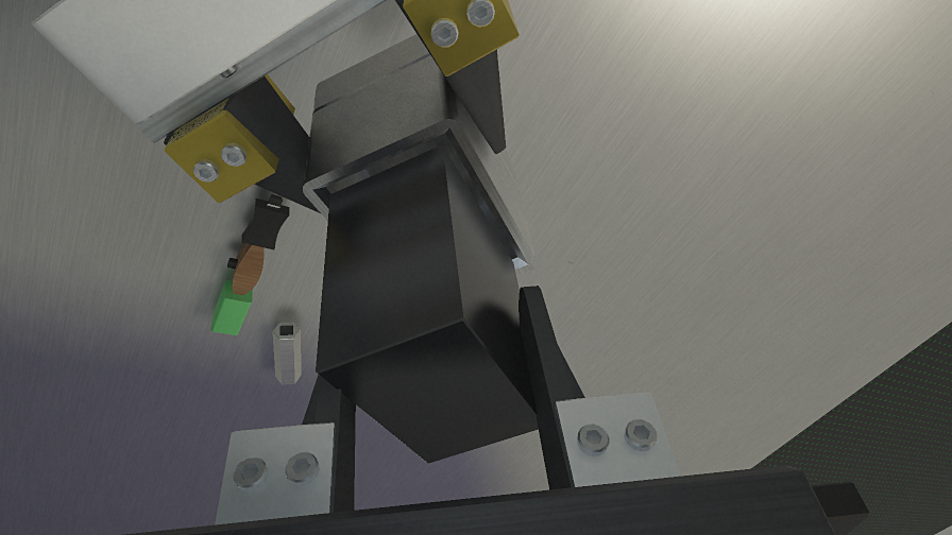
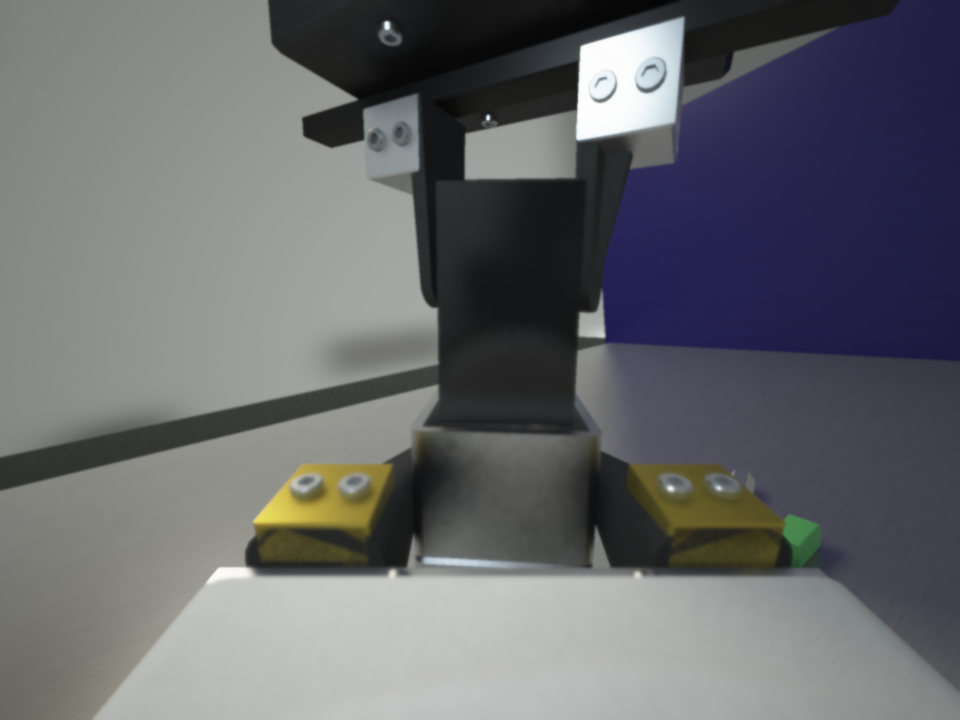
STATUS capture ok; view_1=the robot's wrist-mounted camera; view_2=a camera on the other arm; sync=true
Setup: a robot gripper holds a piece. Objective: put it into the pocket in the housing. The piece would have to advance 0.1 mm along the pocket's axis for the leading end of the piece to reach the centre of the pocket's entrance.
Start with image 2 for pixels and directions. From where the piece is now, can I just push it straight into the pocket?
Yes. It's lined up and straight, so guide it straight in.
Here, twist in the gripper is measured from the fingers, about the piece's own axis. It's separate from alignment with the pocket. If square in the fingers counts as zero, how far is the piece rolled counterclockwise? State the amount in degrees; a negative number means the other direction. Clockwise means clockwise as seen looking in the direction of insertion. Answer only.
24
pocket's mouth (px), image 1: [429, 230]
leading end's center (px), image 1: [428, 230]
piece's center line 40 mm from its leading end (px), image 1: [439, 364]
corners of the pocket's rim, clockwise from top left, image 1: [324, 192], [445, 138], [519, 262], [417, 301]
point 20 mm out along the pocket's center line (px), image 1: [434, 290]
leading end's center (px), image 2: [505, 396]
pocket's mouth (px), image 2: [505, 396]
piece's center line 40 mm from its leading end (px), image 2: [508, 241]
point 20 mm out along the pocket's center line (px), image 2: [506, 322]
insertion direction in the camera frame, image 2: [-0.01, 0.98, 0.18]
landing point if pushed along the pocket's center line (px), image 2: [505, 397]
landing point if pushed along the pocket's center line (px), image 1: [428, 229]
